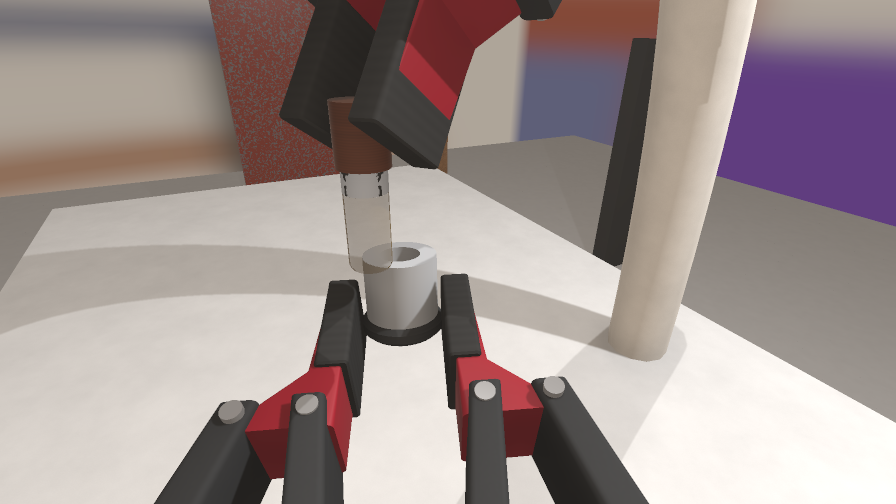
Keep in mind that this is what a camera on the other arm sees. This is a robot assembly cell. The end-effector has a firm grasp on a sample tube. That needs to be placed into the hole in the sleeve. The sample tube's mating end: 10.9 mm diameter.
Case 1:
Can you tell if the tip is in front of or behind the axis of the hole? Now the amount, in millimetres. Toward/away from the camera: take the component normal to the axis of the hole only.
in front, 12.4 mm
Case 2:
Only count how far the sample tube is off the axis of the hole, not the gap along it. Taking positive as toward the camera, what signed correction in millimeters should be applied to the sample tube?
-12.4 mm
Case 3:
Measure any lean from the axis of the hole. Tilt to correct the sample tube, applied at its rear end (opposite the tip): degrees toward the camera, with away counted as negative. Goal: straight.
-5°
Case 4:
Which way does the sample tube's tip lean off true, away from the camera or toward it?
Away
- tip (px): (371, 264)
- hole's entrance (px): (399, 254)
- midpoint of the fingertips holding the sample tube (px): (360, 144)
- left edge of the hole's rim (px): (379, 255)
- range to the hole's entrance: 12.8 cm
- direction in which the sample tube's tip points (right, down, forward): [-0.02, 0.90, 0.43]
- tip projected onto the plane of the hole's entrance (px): (372, 272)
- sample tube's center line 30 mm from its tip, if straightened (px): (361, 145)
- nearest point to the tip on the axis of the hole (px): (399, 246)
